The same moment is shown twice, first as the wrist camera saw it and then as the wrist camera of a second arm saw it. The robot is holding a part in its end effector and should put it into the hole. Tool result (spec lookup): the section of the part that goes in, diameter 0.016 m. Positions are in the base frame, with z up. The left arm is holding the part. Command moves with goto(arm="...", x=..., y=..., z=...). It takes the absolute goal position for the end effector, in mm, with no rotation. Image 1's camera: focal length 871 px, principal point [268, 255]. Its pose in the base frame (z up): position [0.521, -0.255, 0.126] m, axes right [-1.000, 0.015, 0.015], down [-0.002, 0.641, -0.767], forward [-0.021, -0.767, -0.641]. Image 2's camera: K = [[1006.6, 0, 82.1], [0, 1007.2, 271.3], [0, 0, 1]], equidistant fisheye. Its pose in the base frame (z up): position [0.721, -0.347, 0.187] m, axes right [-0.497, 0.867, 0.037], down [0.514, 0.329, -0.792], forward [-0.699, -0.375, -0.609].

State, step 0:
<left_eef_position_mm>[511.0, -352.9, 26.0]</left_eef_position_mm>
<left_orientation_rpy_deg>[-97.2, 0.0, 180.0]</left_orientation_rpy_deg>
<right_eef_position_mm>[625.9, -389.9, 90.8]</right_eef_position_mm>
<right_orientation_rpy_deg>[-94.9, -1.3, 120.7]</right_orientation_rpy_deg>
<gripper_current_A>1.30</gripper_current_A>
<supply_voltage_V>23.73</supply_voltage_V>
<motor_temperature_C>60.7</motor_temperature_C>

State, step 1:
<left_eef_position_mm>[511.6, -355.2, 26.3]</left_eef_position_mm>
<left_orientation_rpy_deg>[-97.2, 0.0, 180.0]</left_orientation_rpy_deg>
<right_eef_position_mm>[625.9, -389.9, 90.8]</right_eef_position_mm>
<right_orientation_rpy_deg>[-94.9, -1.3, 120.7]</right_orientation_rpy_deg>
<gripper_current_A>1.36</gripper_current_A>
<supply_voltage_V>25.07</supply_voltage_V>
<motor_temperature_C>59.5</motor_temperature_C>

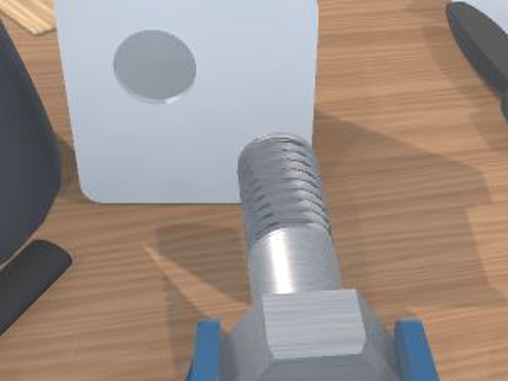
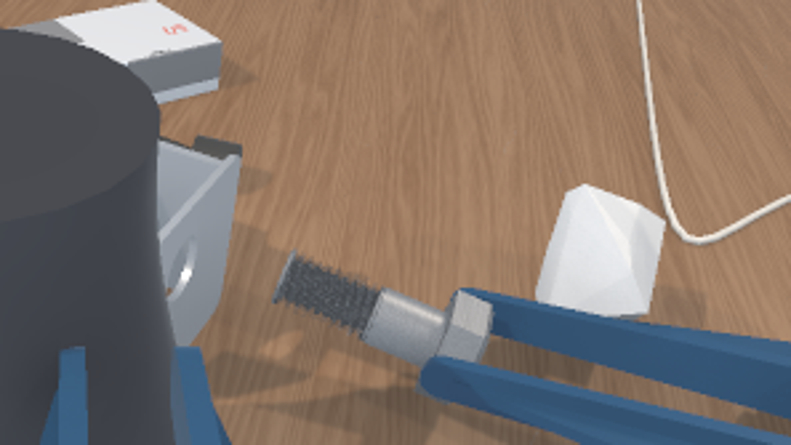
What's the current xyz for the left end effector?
[511.6, -355.2, 26.3]
